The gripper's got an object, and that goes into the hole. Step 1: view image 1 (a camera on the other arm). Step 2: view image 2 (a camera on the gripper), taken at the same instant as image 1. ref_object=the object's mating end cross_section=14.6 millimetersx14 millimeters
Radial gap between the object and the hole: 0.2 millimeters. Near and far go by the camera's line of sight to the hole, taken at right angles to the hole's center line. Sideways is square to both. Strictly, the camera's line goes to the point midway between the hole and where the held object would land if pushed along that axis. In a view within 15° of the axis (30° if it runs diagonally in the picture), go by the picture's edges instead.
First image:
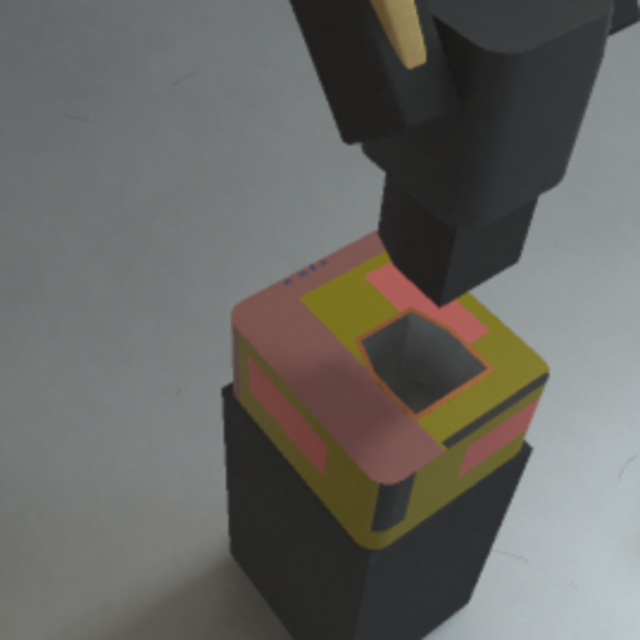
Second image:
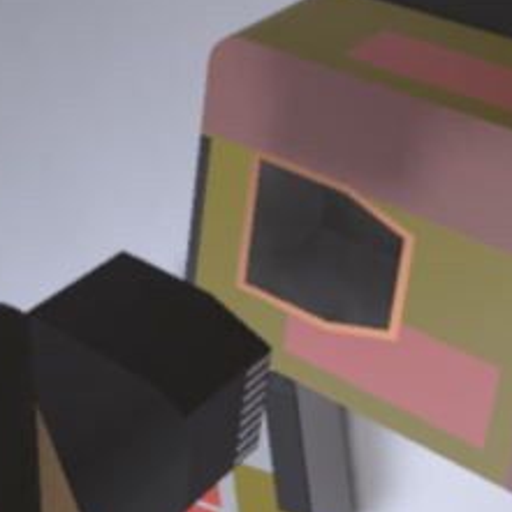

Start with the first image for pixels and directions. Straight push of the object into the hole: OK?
Yes. It's lined up and straight, so push it straight in.
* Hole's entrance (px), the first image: (418, 358)
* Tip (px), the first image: (441, 251)
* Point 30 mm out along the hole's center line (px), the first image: (449, 213)
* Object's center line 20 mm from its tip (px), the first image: (466, 132)
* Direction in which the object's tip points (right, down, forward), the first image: [-0.04, 0.65, 0.76]
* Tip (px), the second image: (189, 354)
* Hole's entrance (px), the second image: (321, 252)
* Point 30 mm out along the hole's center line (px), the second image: (142, 390)
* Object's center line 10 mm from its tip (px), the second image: (120, 408)
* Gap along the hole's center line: 0.023 m
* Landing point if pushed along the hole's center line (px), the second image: (321, 252)
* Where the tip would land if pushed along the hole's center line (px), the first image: (418, 357)
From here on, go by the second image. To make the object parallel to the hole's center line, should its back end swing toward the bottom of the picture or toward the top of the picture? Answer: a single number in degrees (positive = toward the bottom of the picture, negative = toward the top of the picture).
0.0
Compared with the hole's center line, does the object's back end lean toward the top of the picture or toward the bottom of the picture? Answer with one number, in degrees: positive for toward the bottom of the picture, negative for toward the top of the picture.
0.0
